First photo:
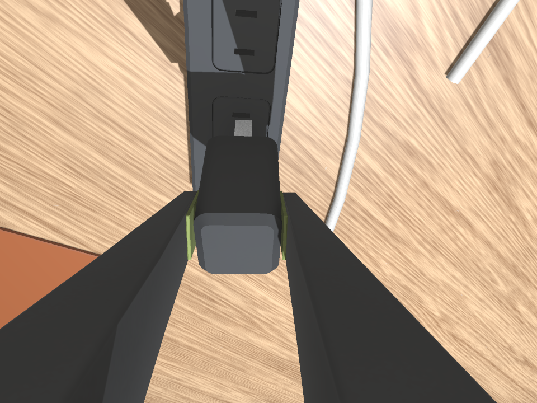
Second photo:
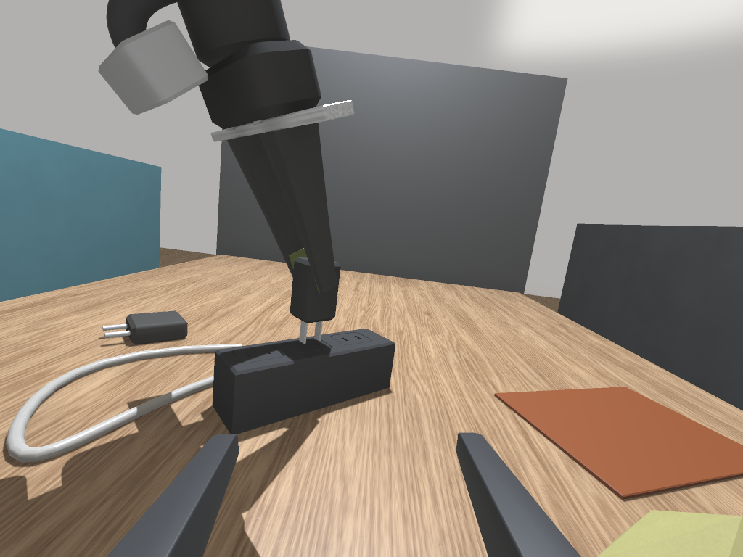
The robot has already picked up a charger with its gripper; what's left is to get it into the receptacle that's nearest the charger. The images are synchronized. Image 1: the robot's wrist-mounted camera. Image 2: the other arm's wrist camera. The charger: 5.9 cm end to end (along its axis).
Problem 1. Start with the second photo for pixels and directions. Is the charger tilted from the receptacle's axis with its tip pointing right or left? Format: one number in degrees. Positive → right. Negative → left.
0.0
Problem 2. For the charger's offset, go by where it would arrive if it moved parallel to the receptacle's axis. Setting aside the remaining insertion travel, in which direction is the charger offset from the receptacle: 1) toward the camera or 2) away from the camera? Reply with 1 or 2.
2
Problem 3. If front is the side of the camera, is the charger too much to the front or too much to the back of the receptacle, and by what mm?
Too much to the back, 2 mm.
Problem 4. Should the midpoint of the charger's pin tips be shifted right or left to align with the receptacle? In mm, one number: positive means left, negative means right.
0
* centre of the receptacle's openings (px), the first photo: (240, 129)
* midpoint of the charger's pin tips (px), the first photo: (243, 135)
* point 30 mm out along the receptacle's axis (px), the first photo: (237, 177)
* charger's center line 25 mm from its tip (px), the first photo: (241, 175)
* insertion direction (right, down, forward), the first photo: [-0.02, -0.68, 0.74]
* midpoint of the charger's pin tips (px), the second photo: (310, 341)
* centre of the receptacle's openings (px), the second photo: (309, 345)
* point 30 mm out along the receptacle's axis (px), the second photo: (313, 304)
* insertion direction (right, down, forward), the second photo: [-0.12, 0.98, 0.17]
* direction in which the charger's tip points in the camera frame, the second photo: [-0.12, 0.98, 0.17]
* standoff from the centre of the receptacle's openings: 2 mm
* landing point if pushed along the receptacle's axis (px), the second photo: (309, 344)
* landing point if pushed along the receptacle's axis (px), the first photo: (244, 132)
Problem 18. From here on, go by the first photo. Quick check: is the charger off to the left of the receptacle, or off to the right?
It's off to the right.
